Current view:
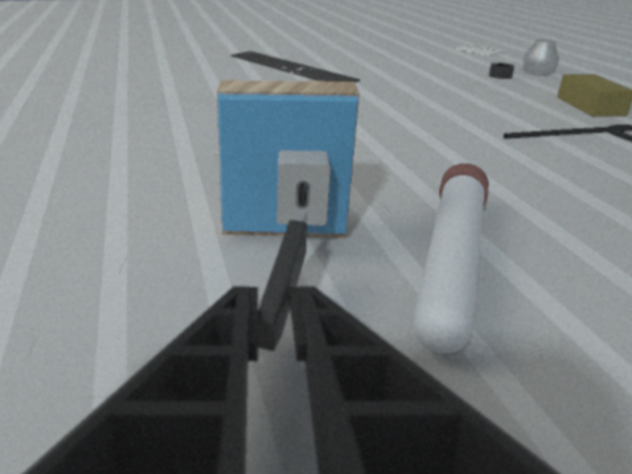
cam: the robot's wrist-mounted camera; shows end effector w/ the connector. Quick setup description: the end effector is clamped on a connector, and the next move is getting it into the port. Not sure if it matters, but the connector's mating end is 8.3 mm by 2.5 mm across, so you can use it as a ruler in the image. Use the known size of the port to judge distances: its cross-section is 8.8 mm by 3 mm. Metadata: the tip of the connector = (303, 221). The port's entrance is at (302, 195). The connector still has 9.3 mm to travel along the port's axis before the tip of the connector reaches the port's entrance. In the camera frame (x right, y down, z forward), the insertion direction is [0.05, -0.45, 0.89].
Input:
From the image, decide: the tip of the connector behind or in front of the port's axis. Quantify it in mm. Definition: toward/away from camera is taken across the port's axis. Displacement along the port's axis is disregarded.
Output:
behind, 4.1 mm
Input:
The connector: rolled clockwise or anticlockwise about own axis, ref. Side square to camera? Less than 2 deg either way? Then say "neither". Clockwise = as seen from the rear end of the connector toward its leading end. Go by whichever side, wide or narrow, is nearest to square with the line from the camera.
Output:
anticlockwise
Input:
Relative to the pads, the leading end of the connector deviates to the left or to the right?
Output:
right
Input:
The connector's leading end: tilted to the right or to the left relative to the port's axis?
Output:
right
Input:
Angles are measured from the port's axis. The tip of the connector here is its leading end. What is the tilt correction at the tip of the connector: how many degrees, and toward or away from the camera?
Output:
10° away from the camera
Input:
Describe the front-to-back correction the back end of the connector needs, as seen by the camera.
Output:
Leaning toward the camera
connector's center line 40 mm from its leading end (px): (269, 325)
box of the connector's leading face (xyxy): [299, 210, 307, 231]
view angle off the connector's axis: 43 deg
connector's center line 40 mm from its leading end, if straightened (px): (307, 307)
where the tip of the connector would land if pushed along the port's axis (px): (302, 206)
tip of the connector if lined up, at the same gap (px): (303, 209)
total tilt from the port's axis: 17 deg
